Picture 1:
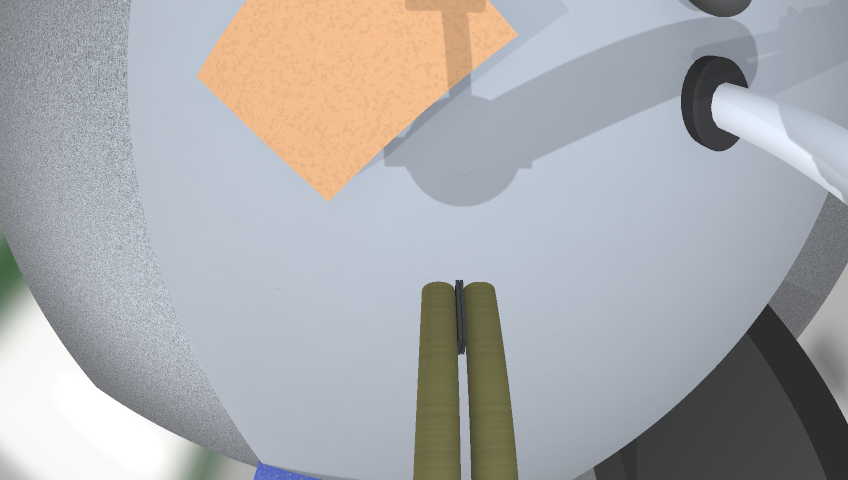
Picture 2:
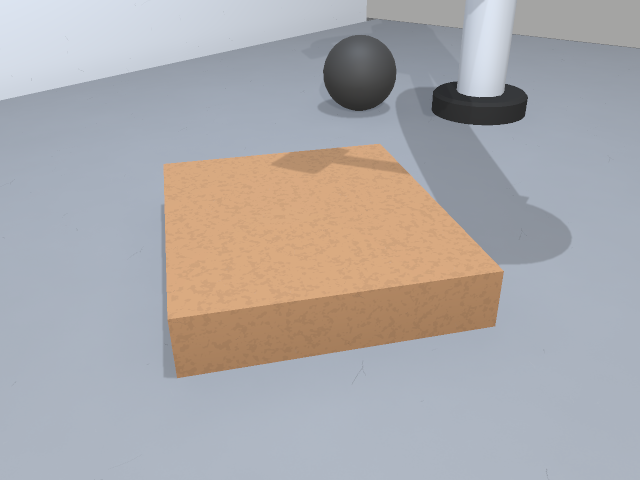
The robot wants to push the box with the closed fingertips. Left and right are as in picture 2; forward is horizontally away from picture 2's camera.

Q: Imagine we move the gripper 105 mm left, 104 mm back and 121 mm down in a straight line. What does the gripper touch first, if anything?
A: The box
